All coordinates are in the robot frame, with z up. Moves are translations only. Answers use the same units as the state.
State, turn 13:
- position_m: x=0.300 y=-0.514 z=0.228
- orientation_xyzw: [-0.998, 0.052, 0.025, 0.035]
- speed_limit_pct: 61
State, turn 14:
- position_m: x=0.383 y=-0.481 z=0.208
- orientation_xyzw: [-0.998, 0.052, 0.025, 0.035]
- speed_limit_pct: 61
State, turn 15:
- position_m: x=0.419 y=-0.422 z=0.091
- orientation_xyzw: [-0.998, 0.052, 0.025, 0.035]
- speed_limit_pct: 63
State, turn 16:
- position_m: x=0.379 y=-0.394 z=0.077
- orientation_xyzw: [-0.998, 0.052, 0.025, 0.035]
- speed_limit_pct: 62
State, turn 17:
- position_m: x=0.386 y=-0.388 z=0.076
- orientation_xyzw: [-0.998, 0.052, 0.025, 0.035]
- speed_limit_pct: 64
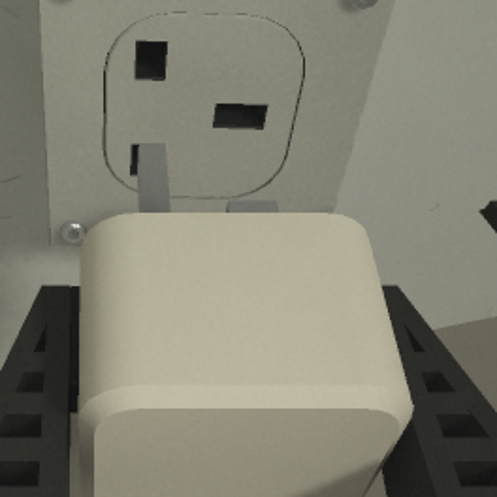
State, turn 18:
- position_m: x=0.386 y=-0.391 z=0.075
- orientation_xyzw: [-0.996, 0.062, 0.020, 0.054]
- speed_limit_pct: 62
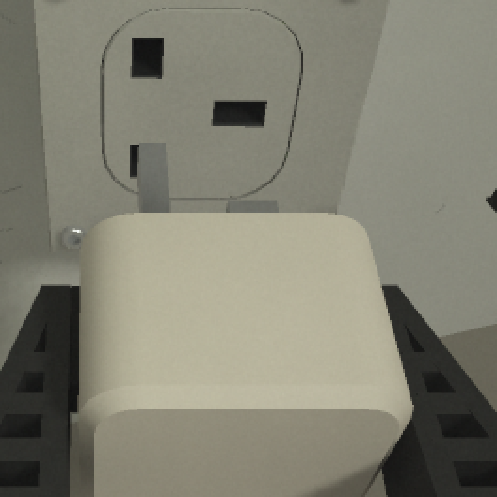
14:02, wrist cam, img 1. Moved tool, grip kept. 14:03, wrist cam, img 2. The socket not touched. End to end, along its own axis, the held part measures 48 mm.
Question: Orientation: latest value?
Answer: [-0.996, 0.062, 0.020, 0.054]
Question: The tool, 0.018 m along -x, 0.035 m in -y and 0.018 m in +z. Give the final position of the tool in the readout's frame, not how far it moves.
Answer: x=0.368 y=-0.426 z=0.093
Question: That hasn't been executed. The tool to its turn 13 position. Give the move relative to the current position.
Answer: x=-0.086 y=-0.123 z=0.153
